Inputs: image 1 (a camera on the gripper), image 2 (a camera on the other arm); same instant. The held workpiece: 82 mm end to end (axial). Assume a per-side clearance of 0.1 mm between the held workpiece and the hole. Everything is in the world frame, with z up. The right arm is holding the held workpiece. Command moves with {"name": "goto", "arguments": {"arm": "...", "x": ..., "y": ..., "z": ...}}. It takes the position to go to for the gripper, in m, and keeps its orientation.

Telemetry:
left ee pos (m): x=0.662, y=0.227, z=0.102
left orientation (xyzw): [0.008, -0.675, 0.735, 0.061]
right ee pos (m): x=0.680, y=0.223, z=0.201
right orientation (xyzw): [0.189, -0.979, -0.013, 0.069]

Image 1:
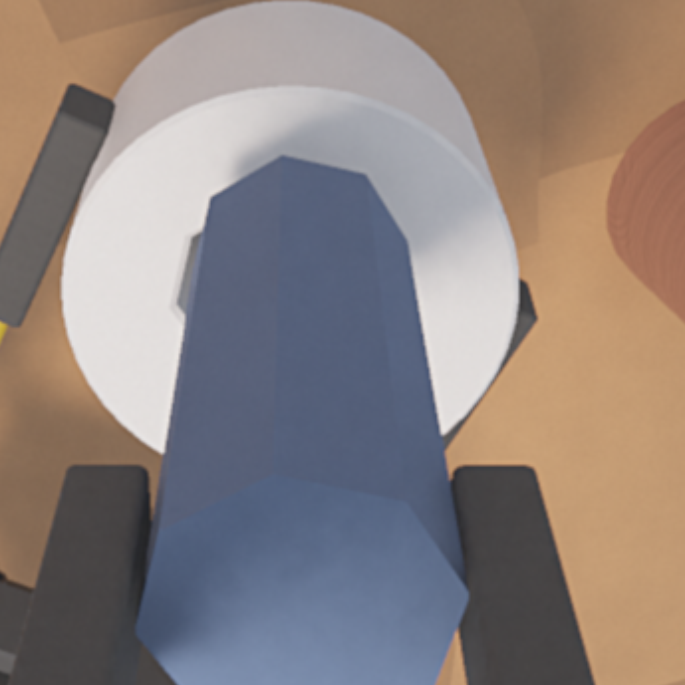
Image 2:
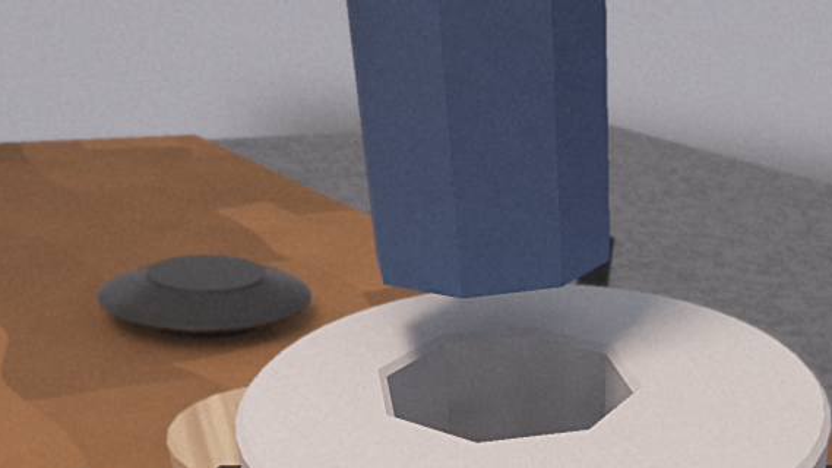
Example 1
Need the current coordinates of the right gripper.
x=0.680, y=0.223, z=0.201

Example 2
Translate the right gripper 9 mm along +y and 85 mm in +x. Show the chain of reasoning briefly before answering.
Now at x=0.680, y=0.223, z=0.201
Move by x=0.085, y=0.009, z=0.000
x: 0.680 + 0.085 = 0.765
y: 0.223 + 0.009 = 0.232
z: 0.201 + 0.000 = 0.201
Answer: {"name": "goto", "arguments": {"arm": "right", "x": 0.765, "y": 0.232, "z": 0.201}}
